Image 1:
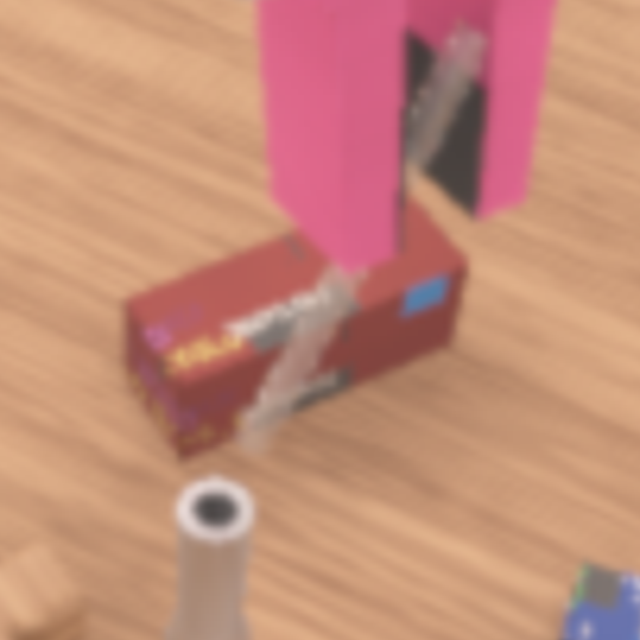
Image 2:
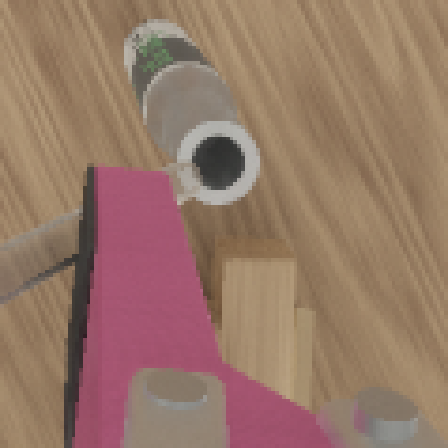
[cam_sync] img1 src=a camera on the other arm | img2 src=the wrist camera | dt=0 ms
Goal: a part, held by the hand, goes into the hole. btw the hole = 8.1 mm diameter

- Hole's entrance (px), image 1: [215, 509]
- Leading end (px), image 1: [253, 442]
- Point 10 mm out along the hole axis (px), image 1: [217, 473]
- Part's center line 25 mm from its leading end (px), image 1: [316, 325]
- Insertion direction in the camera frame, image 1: [0.02, 0.52, 0.85]
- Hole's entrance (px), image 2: [218, 162]
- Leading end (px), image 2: [184, 179]
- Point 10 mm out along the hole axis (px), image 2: [226, 177]
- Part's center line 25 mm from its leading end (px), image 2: [124, 210]
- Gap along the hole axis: 14 mm
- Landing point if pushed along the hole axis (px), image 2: [175, 159]
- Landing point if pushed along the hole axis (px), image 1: [248, 494]
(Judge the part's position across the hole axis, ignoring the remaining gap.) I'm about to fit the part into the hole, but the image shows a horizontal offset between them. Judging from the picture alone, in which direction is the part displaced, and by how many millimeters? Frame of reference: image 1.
Right, 5 mm.
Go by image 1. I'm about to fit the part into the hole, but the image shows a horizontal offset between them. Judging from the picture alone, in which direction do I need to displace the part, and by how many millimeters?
Left, 5 mm.
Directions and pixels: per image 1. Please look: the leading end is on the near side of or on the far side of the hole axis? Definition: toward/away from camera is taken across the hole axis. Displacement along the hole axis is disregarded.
Far side
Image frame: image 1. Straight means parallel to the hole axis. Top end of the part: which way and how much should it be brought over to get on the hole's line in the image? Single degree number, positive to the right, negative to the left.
-19°
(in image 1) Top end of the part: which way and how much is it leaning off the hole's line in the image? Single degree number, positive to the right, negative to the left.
19°
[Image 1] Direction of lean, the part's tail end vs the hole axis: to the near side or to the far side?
Far side
